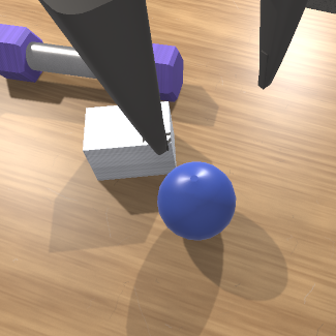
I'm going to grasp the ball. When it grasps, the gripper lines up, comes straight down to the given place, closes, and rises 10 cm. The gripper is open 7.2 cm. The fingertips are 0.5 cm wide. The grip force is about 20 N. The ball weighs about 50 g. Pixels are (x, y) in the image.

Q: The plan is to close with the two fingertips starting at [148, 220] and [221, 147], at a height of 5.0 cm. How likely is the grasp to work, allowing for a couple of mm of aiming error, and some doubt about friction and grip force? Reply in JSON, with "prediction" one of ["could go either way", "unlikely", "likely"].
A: {"prediction": "unlikely"}
